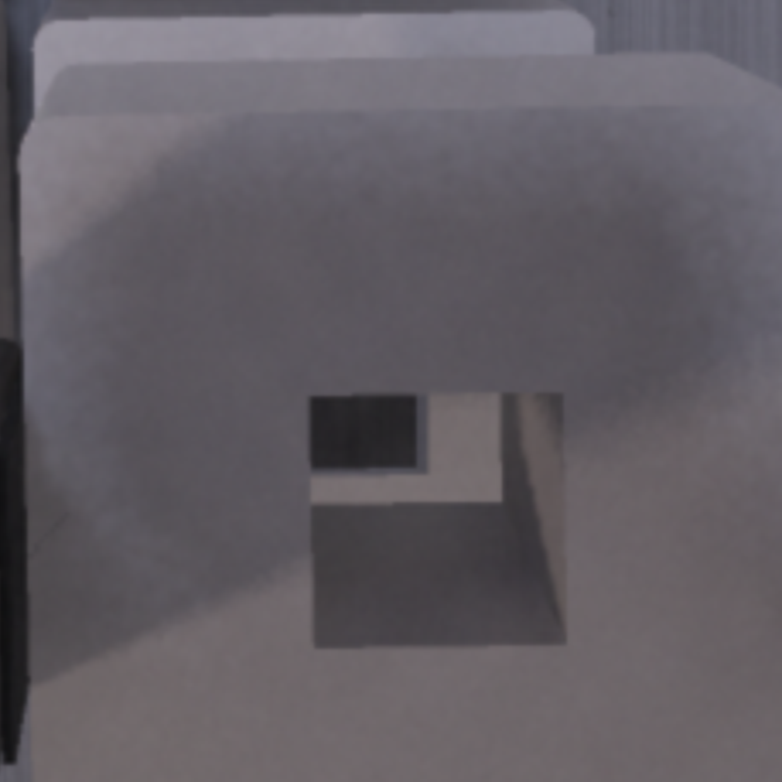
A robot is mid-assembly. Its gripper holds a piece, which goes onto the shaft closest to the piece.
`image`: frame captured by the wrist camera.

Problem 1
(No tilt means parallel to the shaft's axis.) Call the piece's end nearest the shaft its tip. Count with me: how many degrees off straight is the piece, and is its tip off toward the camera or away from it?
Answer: 3 degrees, away from the camera.
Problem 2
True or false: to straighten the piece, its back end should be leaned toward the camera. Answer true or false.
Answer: false
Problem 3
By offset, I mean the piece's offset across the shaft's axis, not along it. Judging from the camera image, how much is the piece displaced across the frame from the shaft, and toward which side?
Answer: 3.4 mm toward the right
